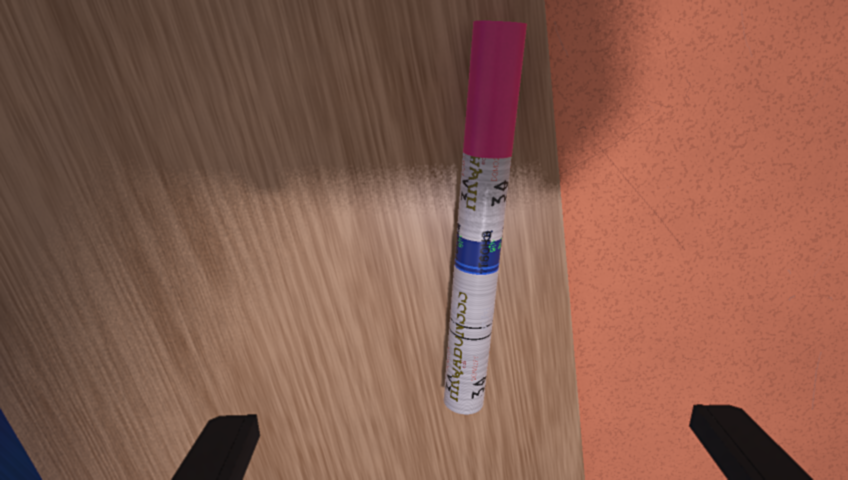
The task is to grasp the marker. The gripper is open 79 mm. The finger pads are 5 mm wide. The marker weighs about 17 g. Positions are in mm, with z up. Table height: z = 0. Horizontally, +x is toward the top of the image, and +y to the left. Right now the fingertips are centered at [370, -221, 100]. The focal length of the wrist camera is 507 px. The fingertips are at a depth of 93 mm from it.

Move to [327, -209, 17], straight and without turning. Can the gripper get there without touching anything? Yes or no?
Yes

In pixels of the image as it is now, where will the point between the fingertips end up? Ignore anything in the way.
[413, 358]

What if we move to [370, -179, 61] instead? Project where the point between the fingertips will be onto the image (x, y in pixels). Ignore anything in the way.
[291, 314]

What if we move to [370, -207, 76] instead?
[403, 347]
